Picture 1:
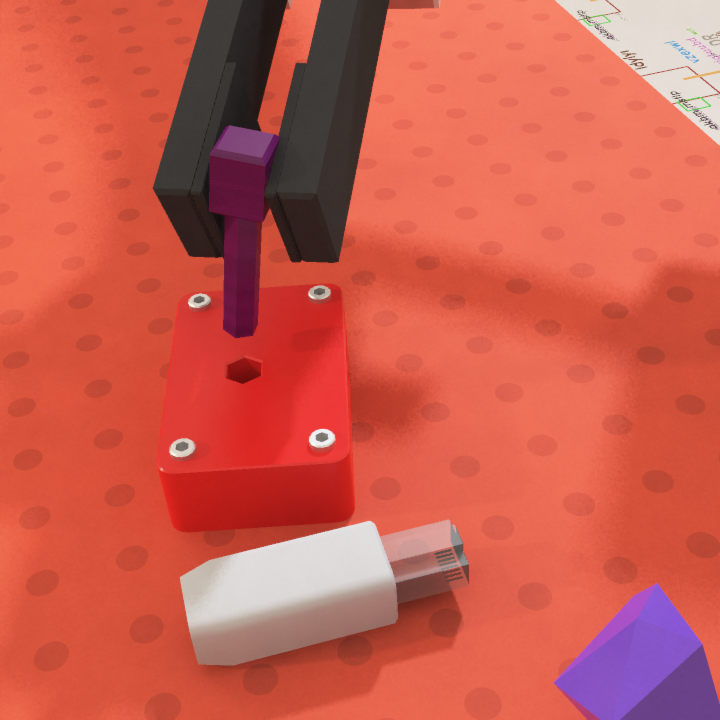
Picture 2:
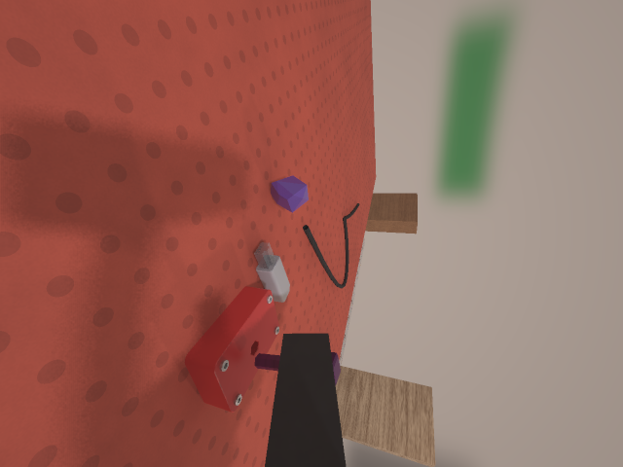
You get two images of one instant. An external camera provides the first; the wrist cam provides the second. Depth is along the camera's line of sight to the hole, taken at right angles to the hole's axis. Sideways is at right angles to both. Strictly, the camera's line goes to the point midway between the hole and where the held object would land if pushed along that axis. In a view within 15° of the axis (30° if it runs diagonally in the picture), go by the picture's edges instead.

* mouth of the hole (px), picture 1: (243, 369)
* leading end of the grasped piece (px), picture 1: (240, 327)
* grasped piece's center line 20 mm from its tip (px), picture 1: (242, 254)
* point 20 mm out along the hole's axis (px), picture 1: (231, 297)
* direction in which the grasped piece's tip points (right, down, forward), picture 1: [-0.09, 0.73, 0.68]
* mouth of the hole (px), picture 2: (254, 348)
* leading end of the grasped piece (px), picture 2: (258, 360)
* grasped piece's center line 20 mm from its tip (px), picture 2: (289, 364)
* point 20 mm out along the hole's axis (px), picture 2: (284, 355)
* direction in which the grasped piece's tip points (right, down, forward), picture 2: [-0.93, 0.10, 0.37]
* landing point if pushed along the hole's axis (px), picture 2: (248, 358)
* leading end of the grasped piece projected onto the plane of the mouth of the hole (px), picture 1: (244, 348)

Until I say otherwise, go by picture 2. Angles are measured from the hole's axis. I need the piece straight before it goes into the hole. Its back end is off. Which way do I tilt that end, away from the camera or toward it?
Away from the camera.

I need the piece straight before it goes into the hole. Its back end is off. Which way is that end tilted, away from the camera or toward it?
Toward the camera.

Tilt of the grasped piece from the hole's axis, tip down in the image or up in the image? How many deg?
6 degrees down

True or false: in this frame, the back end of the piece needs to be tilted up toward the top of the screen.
False

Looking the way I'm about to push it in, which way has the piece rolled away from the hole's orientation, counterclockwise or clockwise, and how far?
Clockwise, 14°.

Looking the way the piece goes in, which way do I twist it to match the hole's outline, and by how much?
Counterclockwise, 14°

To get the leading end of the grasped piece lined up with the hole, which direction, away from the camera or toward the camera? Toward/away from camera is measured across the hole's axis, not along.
away

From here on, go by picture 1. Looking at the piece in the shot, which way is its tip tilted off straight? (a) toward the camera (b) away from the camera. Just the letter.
b

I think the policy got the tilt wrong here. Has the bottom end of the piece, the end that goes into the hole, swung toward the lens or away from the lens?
away

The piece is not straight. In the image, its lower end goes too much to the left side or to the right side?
left

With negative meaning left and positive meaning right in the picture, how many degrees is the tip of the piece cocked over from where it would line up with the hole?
-8°
